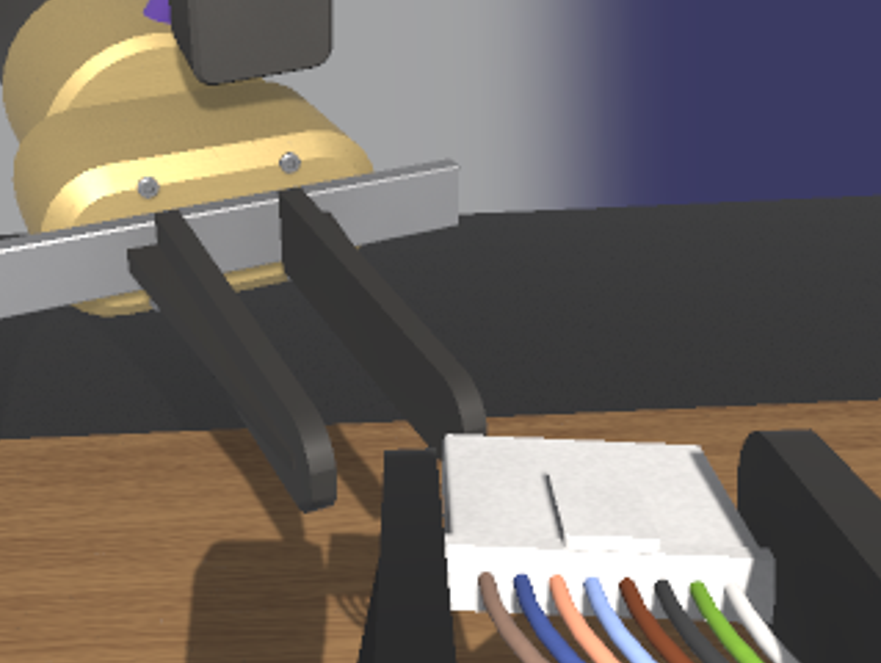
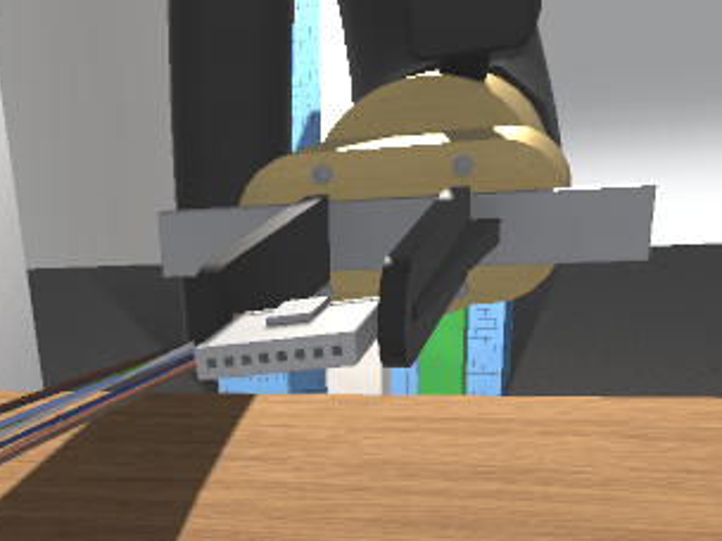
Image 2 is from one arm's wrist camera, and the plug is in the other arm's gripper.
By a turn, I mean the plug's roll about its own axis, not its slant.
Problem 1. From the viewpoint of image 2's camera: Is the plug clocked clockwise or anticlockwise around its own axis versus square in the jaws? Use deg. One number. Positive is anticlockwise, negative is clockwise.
6
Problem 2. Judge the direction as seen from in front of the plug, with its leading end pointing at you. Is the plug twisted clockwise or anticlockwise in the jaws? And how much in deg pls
6 deg anticlockwise
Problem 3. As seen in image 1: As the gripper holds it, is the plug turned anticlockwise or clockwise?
clockwise
